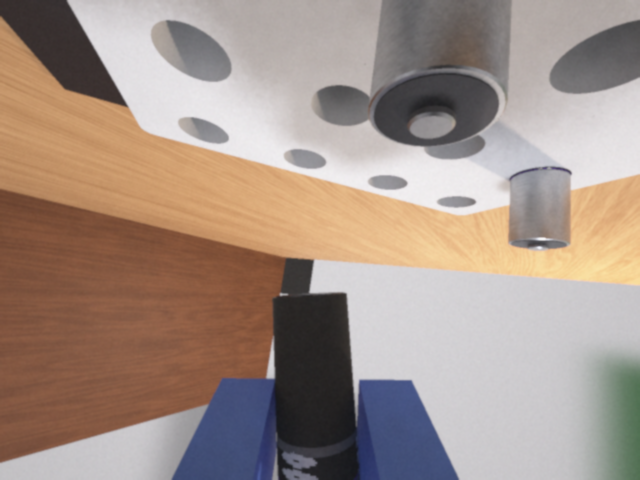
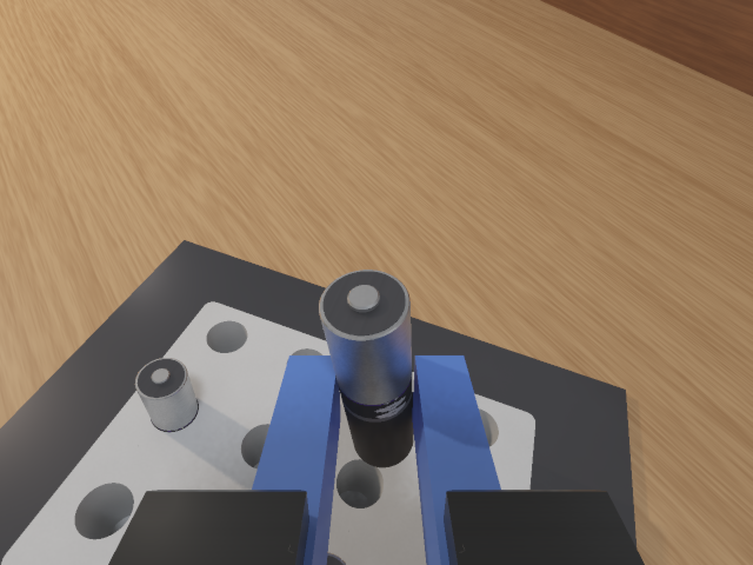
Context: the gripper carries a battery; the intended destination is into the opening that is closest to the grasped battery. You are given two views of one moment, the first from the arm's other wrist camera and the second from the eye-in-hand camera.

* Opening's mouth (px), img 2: [360, 483]
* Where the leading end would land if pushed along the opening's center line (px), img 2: [363, 498]
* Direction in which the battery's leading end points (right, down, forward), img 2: [0.07, 0.67, 0.74]

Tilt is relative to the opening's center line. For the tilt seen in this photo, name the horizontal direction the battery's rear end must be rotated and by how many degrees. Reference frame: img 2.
Right, 11°

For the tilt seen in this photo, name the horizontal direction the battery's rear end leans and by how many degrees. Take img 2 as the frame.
Left, 11°

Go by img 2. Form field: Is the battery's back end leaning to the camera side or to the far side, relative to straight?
The back end leans 4° to the camera side.

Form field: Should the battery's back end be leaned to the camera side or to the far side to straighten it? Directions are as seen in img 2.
The back end should be leaned 4° to the far side.

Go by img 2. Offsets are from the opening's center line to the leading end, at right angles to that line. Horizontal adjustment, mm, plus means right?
-2 mm

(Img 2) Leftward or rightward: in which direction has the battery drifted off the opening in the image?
Rightward
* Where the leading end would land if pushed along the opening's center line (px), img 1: [338, 94]
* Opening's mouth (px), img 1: [342, 107]
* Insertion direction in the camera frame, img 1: [0.14, -0.98, 0.16]
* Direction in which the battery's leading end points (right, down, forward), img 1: [-0.06, -0.98, 0.16]
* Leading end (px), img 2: [383, 437]
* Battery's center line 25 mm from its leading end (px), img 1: [317, 436]

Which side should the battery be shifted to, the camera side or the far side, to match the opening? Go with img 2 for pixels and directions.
The far side, 4 mm.

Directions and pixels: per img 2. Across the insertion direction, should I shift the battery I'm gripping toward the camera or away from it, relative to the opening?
I should shift it away from the camera.
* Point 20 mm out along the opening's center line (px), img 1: [330, 189]
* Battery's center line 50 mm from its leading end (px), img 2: [364, 301]
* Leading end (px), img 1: [309, 293]
